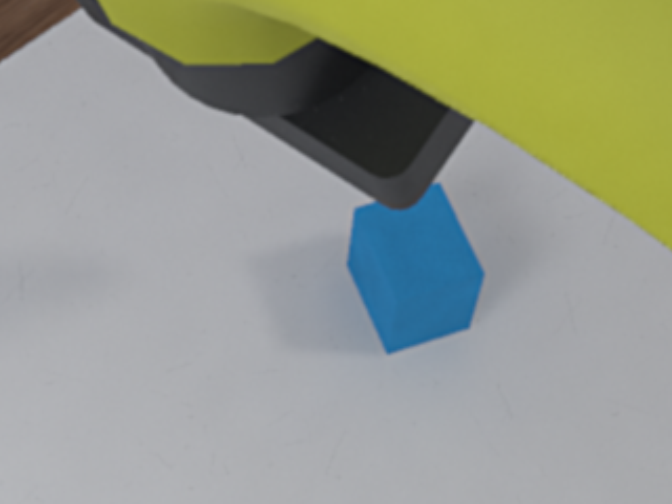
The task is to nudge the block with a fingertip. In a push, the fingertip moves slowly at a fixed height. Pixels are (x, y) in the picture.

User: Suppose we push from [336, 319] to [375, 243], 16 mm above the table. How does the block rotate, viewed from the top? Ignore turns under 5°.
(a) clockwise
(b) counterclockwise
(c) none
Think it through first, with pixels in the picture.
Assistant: In the picture, it goes mostly up.
The center of mass is at [413, 269]. Projected to the push's height, it's at [411, 276].
The push's line passes left of the center of mass.
Pushing up, left of the center of mass, turns it clockwise.
Answer: a
